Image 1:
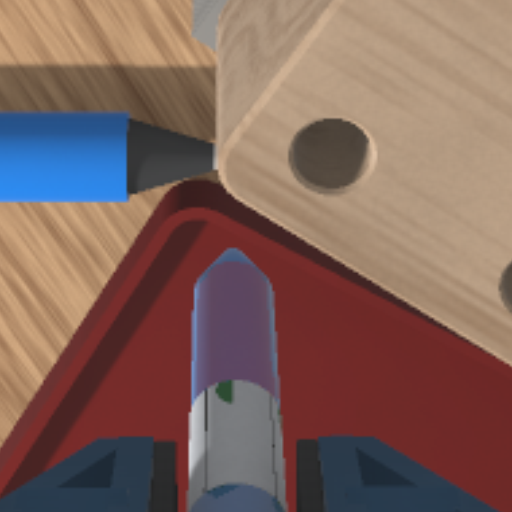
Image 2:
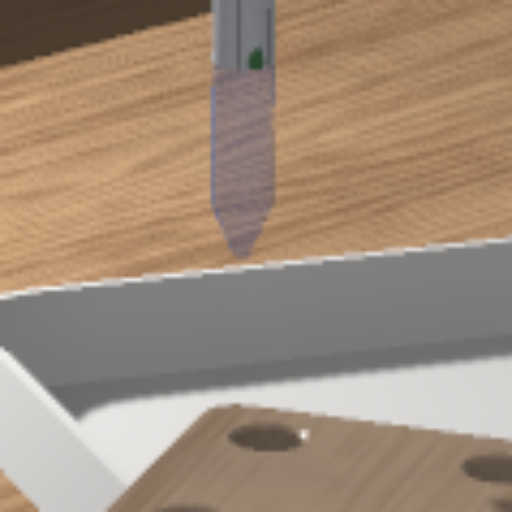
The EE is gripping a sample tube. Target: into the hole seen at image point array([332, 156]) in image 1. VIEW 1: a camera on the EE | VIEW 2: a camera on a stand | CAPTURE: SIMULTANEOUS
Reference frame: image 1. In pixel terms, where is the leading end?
(232, 256)

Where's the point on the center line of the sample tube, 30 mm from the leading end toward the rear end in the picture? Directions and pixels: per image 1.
(235, 450)

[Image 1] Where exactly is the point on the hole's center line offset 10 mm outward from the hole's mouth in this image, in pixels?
(339, 200)

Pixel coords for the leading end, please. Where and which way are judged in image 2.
(241, 256)

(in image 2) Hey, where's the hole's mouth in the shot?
(268, 437)

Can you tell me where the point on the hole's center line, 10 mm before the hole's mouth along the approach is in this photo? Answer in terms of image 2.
(269, 362)

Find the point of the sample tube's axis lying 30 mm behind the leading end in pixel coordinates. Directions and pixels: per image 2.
(243, 31)

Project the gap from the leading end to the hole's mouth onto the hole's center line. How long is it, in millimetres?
20.3 mm

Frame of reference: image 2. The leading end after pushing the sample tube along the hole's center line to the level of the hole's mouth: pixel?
(239, 406)

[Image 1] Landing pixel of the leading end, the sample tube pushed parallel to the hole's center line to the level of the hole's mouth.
(231, 160)

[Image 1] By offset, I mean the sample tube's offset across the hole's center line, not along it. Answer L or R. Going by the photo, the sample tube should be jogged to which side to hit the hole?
R

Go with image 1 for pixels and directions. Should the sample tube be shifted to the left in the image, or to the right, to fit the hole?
It should be shifted to the right.

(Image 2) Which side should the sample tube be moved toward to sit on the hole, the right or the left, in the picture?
right
